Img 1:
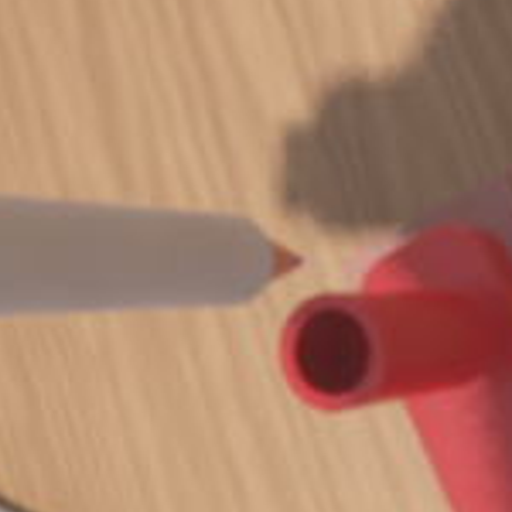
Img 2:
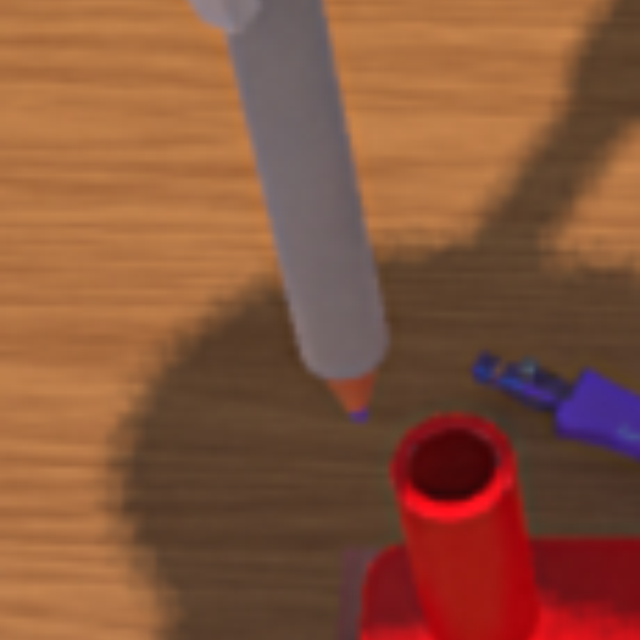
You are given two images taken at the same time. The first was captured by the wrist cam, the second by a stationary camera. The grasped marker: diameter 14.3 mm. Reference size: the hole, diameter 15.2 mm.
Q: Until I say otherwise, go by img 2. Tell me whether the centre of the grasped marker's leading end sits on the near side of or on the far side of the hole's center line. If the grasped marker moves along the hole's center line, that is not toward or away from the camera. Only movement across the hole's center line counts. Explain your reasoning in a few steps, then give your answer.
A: Img 2: leading end at [360, 420], hole at [452, 464]
Img 1: leading end at [300, 261], hole at [330, 352]
Let g be the gap along the axis, d the offset away from img 2's camera, and s the offset to the right in img 2
s ≈ -13.4 mm
In img 2 it looks 10.4 mm out along the axis: 0.54 g + 0.84 d + 0.02 s = 10.4
In img 1 it looks 3.4 mm out along the axis: 0.47 g - 0.73 d - 0.49 s = 3.4
Solving: g = 6.5 mm, d = 8.5 mm
Answer: Far side
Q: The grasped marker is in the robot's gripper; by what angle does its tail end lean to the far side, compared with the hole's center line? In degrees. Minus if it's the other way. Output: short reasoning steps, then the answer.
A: If it were straight, the grasped marker would be seen about 34° from end-on
It's seen about 34° from end-on
Its tail end leans 34 - 34 = 0°
Answer: 0
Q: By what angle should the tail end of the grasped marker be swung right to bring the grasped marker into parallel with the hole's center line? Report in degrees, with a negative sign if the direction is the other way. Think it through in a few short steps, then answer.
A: Leading end at [360, 420]
50 mm back along its center line: [321, 239]
If it were straight, that would be at [317, 243]
The difference has a component of 5.5 px right
At about 6.57 px/mm, that's 5.5 / 6.57 = 0.8 mm
Its tail end leans asin(0.8 / 50) = 1° that way, so its leading end points left
Answer: -1
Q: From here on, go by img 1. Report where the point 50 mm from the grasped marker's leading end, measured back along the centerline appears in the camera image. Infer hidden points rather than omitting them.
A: [123, 258]
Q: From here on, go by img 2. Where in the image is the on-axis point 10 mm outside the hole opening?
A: [446, 432]
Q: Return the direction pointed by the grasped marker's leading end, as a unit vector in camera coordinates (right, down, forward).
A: [0.04, 0.59, 0.81]
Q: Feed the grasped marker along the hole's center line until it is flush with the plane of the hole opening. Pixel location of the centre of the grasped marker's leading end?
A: [365, 440]
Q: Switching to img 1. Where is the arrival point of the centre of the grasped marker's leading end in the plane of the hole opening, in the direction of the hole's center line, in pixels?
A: [318, 262]
